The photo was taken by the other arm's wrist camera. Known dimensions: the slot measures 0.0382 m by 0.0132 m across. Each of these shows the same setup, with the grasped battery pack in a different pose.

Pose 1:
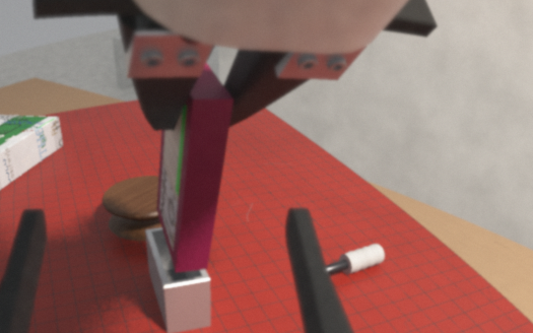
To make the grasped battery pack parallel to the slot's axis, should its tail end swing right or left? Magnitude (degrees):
Left, 7°
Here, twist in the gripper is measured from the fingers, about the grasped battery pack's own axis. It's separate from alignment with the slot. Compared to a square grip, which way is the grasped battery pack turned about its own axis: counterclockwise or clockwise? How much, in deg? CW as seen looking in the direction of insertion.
0°
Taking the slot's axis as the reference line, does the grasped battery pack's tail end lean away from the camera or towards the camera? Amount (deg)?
Towards, 8°
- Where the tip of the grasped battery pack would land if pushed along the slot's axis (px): [181, 263]

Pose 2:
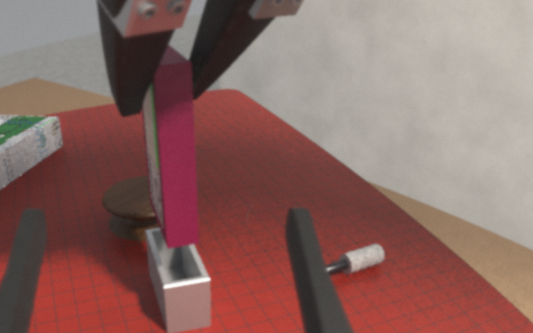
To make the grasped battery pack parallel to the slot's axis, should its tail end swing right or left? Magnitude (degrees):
0°
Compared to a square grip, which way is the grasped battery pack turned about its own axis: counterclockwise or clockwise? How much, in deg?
Clockwise, 20°
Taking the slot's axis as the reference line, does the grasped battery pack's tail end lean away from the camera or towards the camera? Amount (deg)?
0°
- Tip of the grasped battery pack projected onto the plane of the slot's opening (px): [174, 252]

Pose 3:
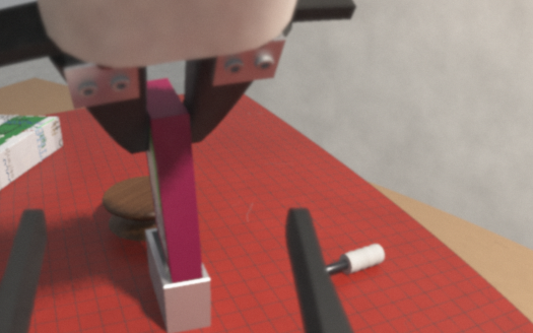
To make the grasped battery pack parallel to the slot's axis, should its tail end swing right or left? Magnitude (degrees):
Right, 3°
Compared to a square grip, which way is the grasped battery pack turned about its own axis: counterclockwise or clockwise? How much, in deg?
0°
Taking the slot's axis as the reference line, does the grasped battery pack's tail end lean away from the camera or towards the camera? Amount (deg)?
Towards, 4°
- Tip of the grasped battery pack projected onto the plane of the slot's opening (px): [178, 255]

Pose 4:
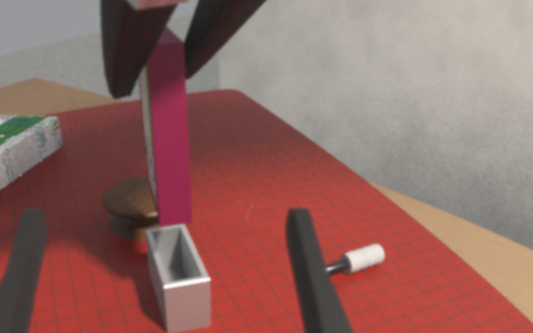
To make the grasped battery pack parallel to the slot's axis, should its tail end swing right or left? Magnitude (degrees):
0°
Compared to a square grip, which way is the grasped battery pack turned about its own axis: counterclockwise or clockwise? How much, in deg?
Clockwise, 31°
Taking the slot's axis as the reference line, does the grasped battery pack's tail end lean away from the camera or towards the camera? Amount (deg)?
Towards, 2°
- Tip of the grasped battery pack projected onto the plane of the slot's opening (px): [171, 245]

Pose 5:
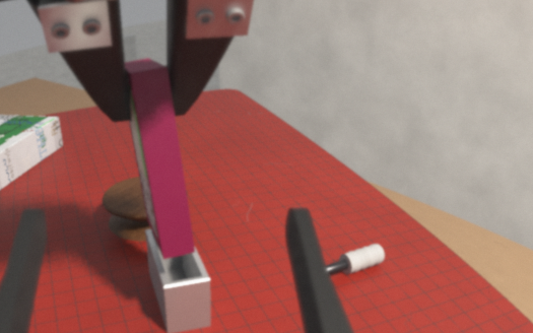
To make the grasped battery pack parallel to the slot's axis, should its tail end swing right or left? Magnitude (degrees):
Right, 5°
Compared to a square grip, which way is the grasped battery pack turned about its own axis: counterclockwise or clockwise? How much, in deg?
Counterclockwise, 5°
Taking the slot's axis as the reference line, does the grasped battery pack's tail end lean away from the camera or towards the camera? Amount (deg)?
Away, 6°
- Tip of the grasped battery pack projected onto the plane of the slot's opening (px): [171, 258]
